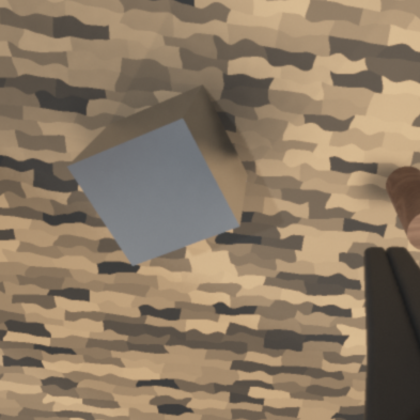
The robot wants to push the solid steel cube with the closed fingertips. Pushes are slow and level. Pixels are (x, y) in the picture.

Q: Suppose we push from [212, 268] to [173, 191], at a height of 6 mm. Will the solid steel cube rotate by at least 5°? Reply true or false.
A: true
